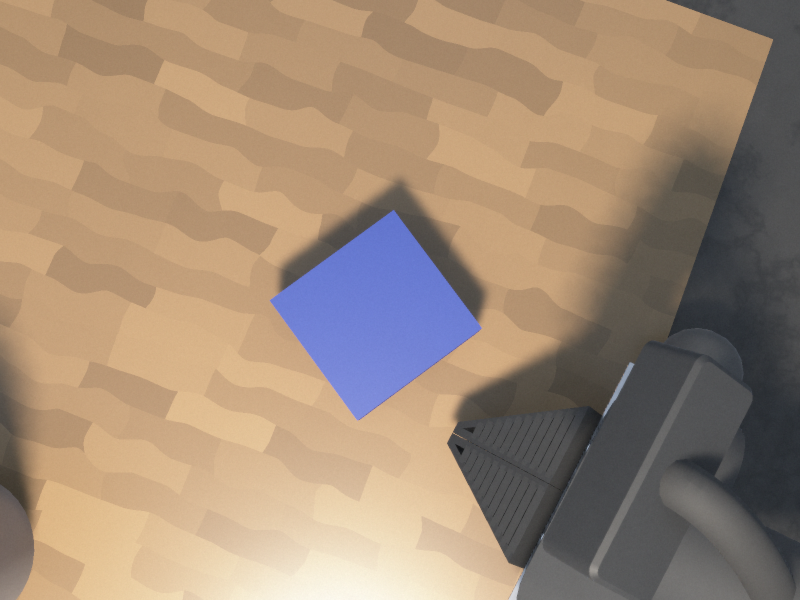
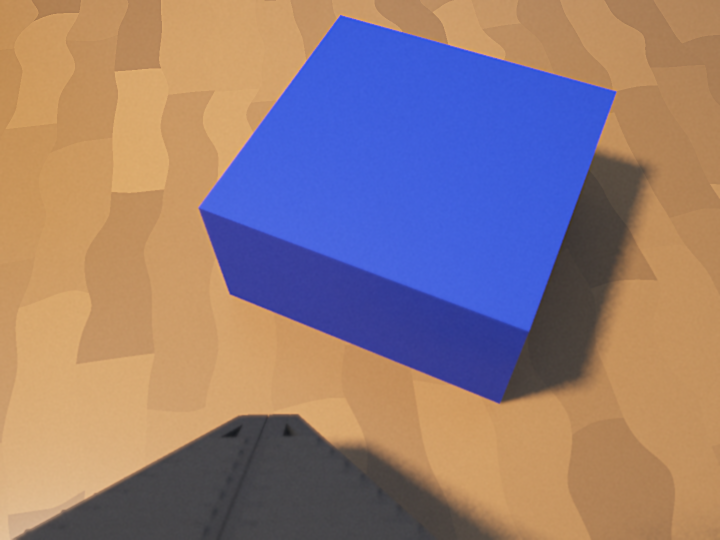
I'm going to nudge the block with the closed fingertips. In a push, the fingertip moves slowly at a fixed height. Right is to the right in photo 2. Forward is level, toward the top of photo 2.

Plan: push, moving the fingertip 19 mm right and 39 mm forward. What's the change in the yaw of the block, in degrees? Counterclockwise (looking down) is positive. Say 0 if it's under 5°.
0

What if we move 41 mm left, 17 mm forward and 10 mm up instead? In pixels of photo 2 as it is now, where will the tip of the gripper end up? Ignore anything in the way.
(16, 330)
